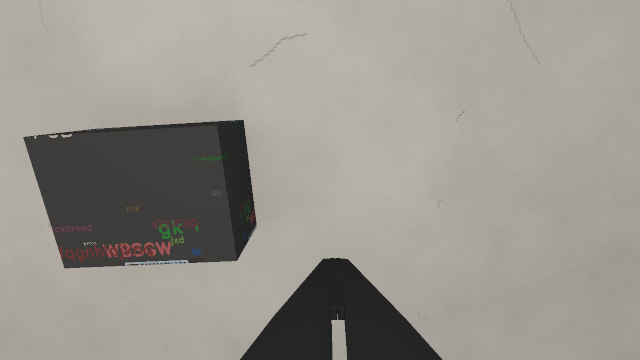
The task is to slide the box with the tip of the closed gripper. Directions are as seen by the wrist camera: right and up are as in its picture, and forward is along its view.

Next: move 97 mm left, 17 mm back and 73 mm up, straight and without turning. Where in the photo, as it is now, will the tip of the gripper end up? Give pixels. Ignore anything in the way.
[73, 75]

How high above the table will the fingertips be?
8 mm

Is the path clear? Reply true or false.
false

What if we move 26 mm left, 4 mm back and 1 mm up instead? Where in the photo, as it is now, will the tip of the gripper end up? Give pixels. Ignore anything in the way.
[271, 262]

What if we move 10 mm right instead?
[359, 262]
